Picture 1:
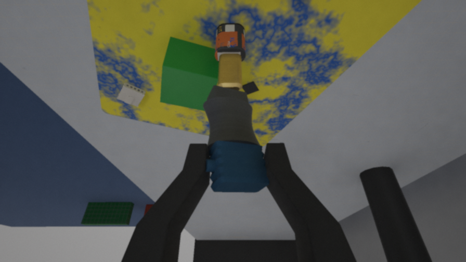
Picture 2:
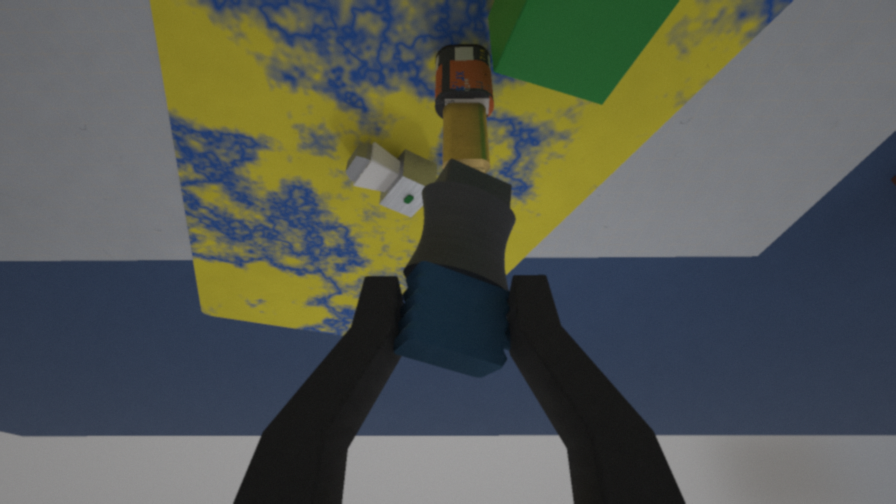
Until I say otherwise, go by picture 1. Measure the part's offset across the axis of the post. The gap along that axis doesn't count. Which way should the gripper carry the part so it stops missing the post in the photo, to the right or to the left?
It should carry it to the right.
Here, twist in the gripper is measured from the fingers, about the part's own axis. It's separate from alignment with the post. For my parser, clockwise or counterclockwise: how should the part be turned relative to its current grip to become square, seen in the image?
counterclockwise
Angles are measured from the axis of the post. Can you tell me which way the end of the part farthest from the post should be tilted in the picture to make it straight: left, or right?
Left
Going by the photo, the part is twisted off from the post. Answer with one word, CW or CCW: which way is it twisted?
CW
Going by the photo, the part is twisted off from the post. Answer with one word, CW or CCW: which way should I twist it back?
CCW
